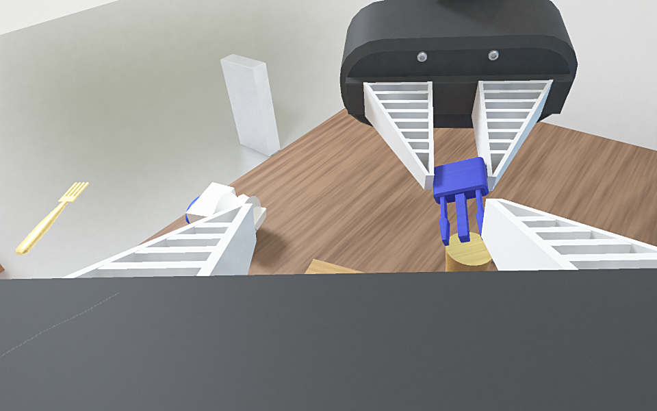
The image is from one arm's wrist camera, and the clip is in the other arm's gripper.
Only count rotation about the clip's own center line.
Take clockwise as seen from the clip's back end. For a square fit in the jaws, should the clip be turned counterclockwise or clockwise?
counterclockwise
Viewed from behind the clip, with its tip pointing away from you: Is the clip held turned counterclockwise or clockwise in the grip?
clockwise
